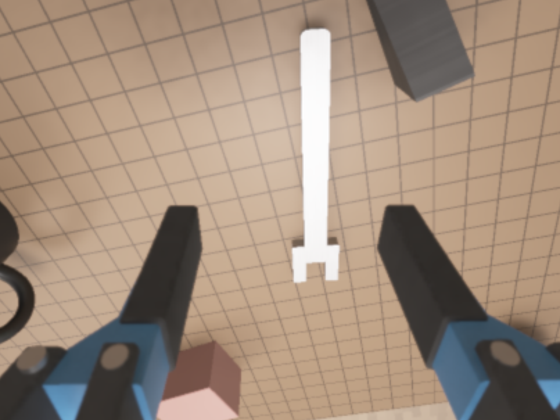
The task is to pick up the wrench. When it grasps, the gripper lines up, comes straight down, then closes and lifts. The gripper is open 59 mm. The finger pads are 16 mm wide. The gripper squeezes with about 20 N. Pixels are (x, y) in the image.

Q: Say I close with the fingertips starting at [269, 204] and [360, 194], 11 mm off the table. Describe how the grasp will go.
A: The fingers miss it, and close on air.
